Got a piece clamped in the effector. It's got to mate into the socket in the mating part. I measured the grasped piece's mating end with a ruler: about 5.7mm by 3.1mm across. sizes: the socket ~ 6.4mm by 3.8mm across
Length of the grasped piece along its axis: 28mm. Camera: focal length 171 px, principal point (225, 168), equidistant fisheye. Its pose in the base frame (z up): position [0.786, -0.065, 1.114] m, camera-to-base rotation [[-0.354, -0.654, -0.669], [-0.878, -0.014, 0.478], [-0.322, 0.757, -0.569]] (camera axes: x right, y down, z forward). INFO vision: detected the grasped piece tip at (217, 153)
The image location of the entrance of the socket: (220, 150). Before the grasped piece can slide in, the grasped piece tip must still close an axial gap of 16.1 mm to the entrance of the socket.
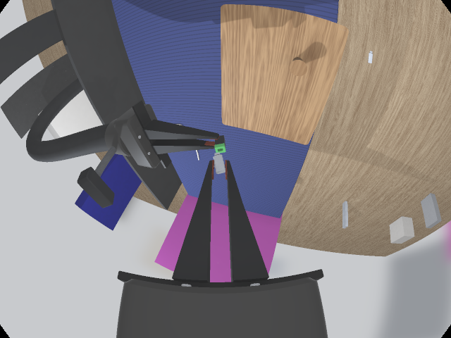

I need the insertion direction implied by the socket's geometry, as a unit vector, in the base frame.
[0.00, 0.38, -0.92]
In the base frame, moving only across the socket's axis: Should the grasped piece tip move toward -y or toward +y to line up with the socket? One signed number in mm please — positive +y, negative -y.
-0.5
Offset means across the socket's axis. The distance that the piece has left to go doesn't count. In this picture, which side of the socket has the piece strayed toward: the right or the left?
It has strayed toward the left.
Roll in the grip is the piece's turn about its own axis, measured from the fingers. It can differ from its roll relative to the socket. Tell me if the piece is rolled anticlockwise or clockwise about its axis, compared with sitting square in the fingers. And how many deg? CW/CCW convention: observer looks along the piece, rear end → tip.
Unclear from this view: somewhere between 24° clockwise and 38° anticlockwise. A closer look or another angle would help.
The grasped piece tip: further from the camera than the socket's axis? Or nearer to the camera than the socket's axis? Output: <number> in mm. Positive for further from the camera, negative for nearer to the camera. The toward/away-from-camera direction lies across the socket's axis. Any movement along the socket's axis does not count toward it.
-7.7
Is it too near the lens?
Yes
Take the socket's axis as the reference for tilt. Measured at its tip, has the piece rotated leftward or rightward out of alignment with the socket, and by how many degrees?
Leftward, 7°
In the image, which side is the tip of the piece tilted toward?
Left
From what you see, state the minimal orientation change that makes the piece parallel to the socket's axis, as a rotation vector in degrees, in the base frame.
[-7, 2, 1]
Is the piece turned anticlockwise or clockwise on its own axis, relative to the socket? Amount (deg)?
Unclear from this view: somewhere between 25° clockwise and 37° anticlockwise. A closer look or another angle would help.
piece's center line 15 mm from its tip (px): (219, 162)
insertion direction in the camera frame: [-0.04, -0.70, 0.71]
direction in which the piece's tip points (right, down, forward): [-0.16, -0.69, 0.71]
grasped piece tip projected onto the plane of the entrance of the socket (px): (217, 144)
